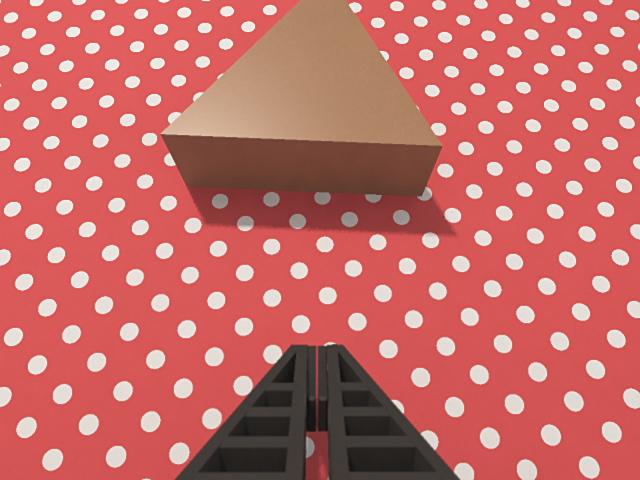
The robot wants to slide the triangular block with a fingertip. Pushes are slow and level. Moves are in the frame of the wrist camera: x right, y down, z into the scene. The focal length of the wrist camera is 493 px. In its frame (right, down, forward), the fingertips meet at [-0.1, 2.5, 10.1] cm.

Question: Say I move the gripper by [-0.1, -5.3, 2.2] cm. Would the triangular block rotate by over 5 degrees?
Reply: No
